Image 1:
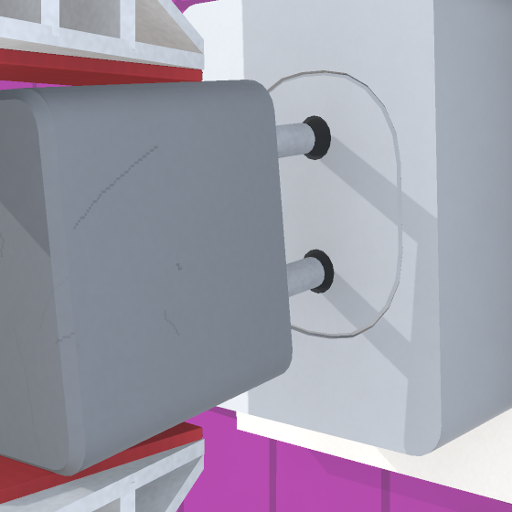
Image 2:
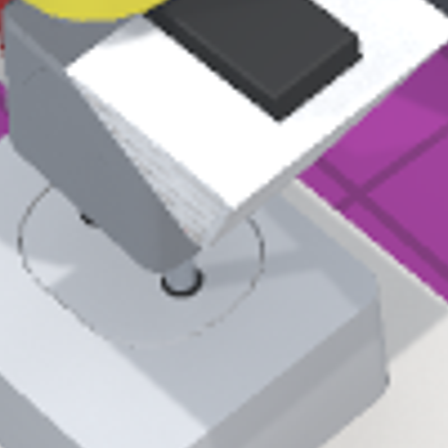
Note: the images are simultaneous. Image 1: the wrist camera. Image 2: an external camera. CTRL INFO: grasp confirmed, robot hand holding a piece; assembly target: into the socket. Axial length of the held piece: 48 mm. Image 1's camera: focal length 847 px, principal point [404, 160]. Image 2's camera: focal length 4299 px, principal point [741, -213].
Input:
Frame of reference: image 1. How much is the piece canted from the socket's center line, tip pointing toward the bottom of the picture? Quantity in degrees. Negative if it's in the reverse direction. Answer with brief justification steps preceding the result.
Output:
Tip at [309, 205]
30 mm back along its center line: [140, 245]
If it were straight, that would be at [128, 225]
The difference has a component of 21.5 px toward the bottom of the picture
At about 8.92 px/mm, that's 21.5 / 8.92 = 2.4 mm
Its rear end leans asin(2.4 / 30) = 5° that way, so its tip points toward the top of the picture
Answer: -5
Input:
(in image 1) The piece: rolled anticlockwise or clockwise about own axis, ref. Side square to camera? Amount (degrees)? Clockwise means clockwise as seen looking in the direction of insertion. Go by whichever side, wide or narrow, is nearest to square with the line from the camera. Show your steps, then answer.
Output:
Across its tip, its midline runs from [303, 123] to [315, 285]
Square to the camera, that would run from [291, 125] to [328, 285]
So it's rolled about 12° clockwise
Answer: 12° clockwise
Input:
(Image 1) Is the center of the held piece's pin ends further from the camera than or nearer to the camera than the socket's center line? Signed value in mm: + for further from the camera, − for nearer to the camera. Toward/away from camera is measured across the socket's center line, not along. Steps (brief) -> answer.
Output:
Image 1: tip at [309, 205], socket at [315, 204]
Image 2: tip at [139, 242], socket at [141, 245]
Let g be the gap along the axis, d the offset away from image 1's camera, and s the offset downward in image 1
s ≈ 0.0 mm
In image 1 it looks 0.8 mm out along the axis: 0.68 g + 0.74 d = 0.8
In image 2 it looks 0.5 mm out along the axis: 0.61 g - 0.49 d - 0.62 s = 0.5
Solving: g = 1.0 mm, d = 0.2 mm
Answer: 0.2
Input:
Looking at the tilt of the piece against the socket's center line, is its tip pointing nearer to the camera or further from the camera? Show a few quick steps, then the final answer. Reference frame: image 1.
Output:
If it were straight, the piece would be seen about 43° from end-on
It's seen about 40° from end-on
Its rear end leans 43 - 40 = 3° nearer to the camera, so its tip points further from the camera
Answer: Further
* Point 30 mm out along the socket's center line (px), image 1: [137, 224]
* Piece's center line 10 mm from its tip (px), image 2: [137, 202]
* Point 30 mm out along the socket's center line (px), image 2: [117, 120]
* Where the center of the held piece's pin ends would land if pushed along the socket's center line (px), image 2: [140, 246]
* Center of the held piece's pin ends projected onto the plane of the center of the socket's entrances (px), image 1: [314, 204]
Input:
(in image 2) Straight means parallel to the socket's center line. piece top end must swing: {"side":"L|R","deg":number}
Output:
{"side":"L","deg":5}
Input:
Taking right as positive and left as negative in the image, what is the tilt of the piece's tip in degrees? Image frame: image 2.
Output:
-5°
